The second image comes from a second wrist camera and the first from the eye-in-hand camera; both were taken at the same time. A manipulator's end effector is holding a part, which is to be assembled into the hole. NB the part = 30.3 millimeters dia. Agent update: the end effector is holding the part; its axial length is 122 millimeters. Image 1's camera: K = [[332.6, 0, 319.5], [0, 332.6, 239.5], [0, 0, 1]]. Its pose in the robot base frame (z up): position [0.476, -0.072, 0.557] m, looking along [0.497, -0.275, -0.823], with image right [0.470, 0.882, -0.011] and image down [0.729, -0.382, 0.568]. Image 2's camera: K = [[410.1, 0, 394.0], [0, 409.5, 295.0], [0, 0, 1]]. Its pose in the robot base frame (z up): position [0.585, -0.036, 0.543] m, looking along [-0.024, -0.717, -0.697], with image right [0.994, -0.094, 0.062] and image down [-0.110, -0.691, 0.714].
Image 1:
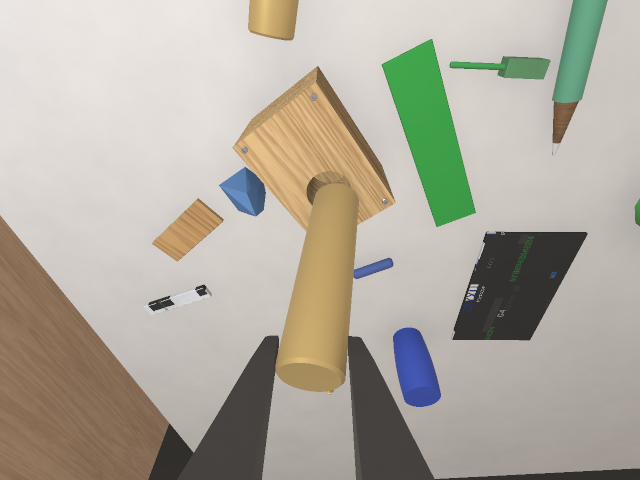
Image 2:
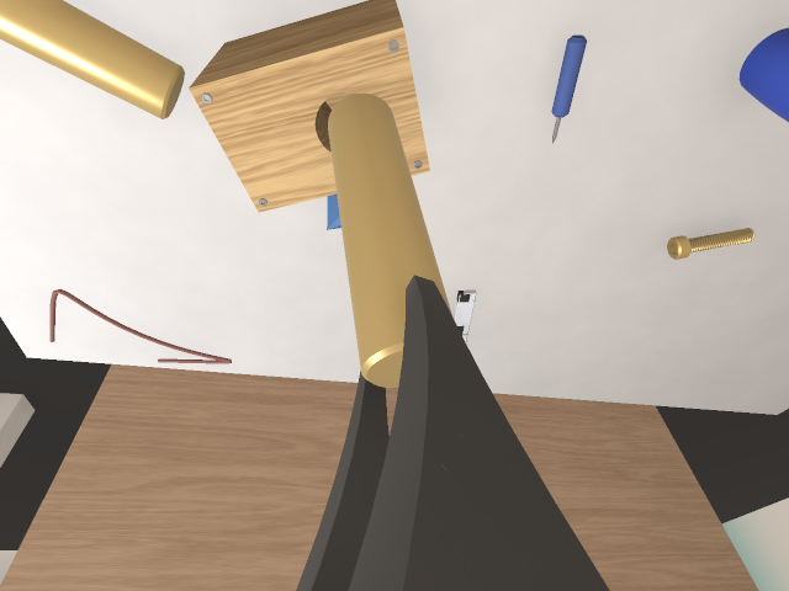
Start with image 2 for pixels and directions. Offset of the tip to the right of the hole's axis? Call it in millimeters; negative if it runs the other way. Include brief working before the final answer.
Tip at (361, 123), hole at (348, 127)
Gap along the axis ≈ 3.9 mm
Pushed straight in, it lands at (361, 120)
Its miss has a component of 12.1 px right
Scale that way ≈ 2.17 px/mm
Offset = 12.1 / 2.17 = 5.6 mm
Answer: 5.6
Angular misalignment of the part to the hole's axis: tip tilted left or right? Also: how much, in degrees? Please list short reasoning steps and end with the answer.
Tip at (361, 123)
50 mm back along its center line: (377, 199)
If it were straight, that would be at (361, 180)
The difference has a component of 16.3 px right
At about 2.64 px/mm, that's 16.3 / 2.64 = 6.2 mm
Its rear end leans asin(6.2 / 50) = 7° that way, so its tip points left
Answer: left, 7°
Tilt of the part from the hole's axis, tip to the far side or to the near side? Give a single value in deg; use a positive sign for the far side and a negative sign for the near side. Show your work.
If it were straight, the part would be seen about 23° from end-on
It's seen about 33° from end-on
Its rear end leans 33 - 23 = 10° to the far side, so its tip points to the near side
Answer: -10
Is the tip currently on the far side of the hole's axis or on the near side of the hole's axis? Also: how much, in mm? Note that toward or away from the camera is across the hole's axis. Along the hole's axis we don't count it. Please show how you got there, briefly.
Image 2: tip at (361, 123), hole at (348, 127)
Image 1: tip at (336, 200), hole at (329, 192)
Let g be the gap along the axis, d the offset away from image 2's camera, and s the offset to the right in image 2
s ≈ 5.6 mm
In image 2 it looks -2.0 mm out along the axis: 0.4 g + 0.92 d - 0.03 s = -2.0
In image 1 it looks 5.0 mm across the axis (right is positive): -0.96 d + 0.27 s = 5.0
Solving: g = 3.8 mm, d = -3.6 mm
Answer: near side, 3.6 mm
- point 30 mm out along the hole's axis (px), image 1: (329, 214)
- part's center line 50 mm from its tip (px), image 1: (328, 254)
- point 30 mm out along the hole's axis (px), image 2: (347, 158)
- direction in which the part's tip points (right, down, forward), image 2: [-0.17, -0.82, 0.55]
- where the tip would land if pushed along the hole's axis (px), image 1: (336, 198)
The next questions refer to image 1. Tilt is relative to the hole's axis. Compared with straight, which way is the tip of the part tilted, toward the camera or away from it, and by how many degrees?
Toward the camera, 9°
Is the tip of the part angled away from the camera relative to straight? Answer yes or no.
no
